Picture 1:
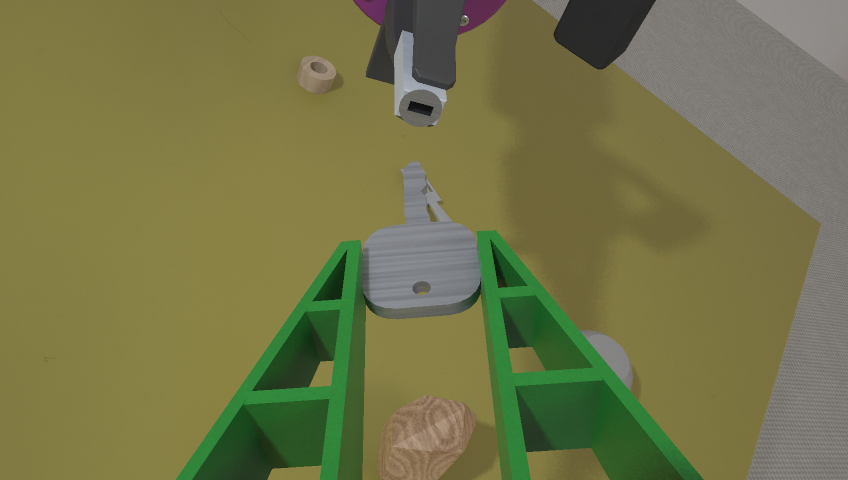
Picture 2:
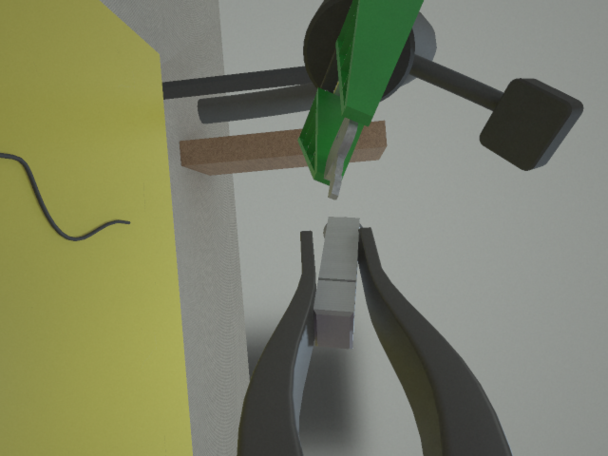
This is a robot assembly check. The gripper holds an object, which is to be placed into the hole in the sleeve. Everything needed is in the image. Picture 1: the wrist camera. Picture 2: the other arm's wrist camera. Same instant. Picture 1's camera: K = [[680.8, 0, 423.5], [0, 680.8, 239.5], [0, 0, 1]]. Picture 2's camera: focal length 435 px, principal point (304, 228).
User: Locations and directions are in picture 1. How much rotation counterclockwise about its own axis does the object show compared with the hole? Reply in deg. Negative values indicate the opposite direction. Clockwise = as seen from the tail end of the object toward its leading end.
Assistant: 23
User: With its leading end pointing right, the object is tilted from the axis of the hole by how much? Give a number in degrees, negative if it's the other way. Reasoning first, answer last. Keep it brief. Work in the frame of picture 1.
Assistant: Leading end at (415, 165)
50 mm back along its center line: (422, 308)
If it were straight, that would be at (421, 307)
The difference has a component of 1.6 px right
At about 4.72 px/mm, that's 1.6 / 4.72 = 0.3 mm
Its tail end leans asin(0.3 / 50) = 0° that way
Answer: 0
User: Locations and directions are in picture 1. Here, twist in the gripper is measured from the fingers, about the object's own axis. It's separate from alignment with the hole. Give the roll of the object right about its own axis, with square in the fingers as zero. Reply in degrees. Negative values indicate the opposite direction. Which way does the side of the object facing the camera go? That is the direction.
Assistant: 0
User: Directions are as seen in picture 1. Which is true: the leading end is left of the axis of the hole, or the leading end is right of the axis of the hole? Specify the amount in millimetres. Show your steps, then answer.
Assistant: Leading end at (415, 165), hole at (420, 108)
Gap along the axis ≈ 21.0 mm
Pushed straight in, it lands at (413, 121)
Its miss has a component of 7.7 px left
Scale that way ≈ 3.5 px/mm
Offset = 7.7 / 3.5 = 2.2 mm
Answer: Left, 2.2 mm
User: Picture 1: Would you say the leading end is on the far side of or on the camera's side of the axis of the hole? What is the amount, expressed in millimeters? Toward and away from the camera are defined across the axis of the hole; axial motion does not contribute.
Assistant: Far side, 4.2 mm
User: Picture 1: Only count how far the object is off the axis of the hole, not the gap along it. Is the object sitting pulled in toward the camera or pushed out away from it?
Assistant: Pushed out away from the camera, 4.2 mm.
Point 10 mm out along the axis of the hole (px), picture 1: (421, 128)
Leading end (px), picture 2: (333, 196)
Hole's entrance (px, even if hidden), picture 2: (343, 234)
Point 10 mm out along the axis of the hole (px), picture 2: (345, 214)
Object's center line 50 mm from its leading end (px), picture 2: (342, 132)
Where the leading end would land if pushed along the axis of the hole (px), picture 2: (328, 234)
